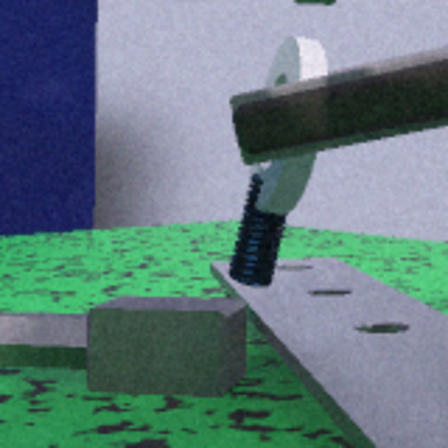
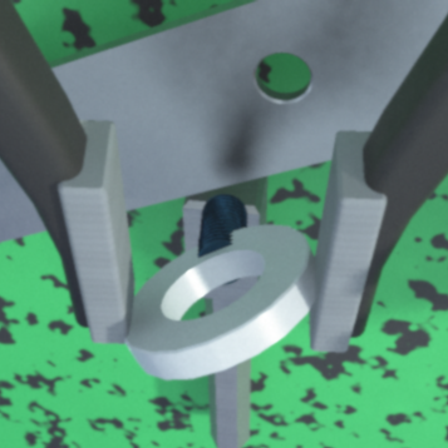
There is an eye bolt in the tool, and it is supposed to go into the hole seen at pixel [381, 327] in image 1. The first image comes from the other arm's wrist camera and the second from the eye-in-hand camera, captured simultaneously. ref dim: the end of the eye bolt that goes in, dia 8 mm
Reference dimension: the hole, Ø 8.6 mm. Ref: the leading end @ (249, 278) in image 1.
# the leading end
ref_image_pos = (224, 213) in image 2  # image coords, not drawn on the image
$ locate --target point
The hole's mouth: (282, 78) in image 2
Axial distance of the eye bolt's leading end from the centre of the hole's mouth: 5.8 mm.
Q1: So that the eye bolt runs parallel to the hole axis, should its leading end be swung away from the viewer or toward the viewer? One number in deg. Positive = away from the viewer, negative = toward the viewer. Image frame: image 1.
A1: -10
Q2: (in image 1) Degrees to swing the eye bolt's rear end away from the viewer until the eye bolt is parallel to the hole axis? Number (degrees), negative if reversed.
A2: +10
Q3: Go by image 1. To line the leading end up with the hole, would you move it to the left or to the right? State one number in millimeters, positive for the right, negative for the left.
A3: +22
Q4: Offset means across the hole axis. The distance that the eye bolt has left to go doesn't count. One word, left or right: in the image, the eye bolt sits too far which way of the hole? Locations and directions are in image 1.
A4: left
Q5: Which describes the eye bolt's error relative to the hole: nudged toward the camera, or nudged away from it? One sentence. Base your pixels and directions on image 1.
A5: It's nudged away from the camera.
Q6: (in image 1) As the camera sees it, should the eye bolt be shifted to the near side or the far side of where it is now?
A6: the near side
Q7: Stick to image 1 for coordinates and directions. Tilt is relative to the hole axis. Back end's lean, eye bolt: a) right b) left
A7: a
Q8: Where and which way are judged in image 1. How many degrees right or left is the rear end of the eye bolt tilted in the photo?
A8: 15° right.
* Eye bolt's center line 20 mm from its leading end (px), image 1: (276, 165)
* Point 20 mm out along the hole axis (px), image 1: (377, 197)
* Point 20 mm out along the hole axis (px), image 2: (268, 160)
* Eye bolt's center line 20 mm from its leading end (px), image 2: (221, 271)
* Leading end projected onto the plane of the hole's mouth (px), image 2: (229, 191)
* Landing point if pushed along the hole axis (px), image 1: (249, 314)
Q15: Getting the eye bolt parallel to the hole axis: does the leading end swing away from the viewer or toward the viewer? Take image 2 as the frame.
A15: Toward
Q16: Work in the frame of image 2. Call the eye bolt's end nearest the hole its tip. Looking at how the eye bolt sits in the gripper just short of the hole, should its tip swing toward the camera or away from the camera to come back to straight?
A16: Its tip should swing 17° toward the camera.
